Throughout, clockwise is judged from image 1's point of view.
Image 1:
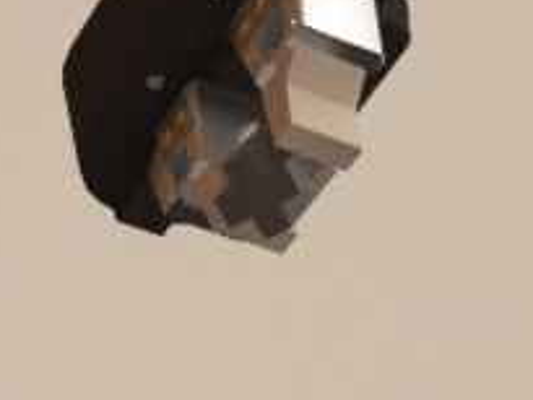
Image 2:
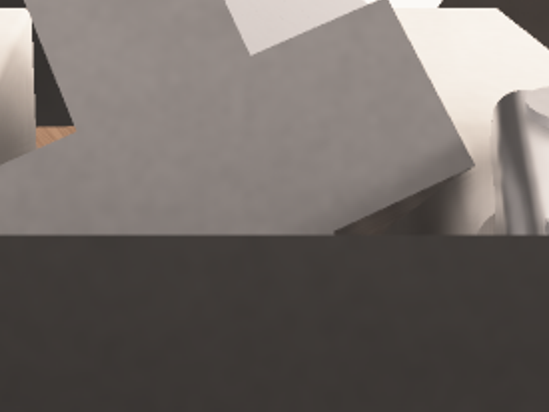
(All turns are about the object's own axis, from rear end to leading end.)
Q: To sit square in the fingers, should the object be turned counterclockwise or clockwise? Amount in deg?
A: counterclockwise, 23.9 deg
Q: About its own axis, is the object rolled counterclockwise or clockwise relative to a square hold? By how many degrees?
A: clockwise, 23.9 deg
